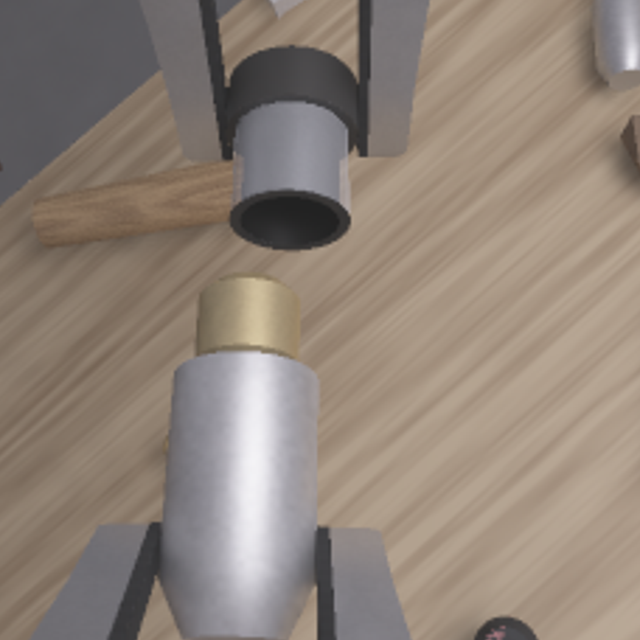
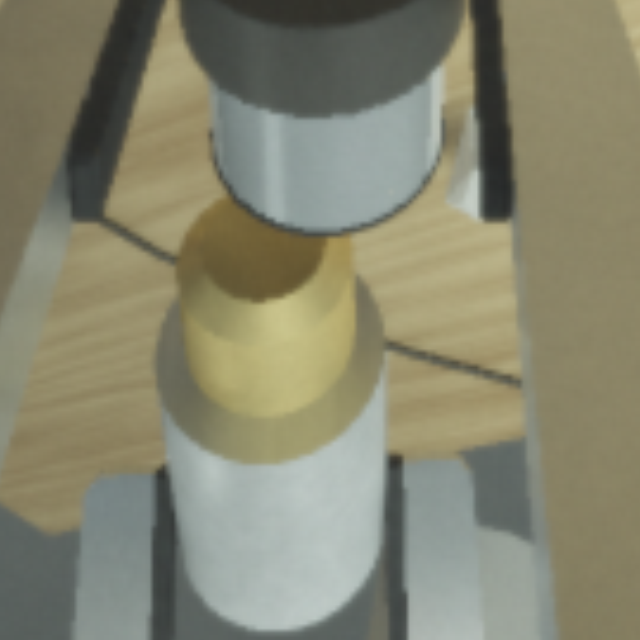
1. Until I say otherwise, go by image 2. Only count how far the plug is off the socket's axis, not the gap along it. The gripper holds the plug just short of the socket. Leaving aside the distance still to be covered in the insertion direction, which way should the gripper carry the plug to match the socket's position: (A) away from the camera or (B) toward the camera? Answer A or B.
A
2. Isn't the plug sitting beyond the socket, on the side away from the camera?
No
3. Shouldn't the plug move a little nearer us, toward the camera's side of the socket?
No
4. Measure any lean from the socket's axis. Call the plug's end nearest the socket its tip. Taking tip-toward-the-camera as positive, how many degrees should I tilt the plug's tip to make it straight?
2.2 degrees
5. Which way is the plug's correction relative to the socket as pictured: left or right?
Right
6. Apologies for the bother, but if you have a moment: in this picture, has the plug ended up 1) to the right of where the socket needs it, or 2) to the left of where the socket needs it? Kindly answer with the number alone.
2
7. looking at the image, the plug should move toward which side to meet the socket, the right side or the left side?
the right side
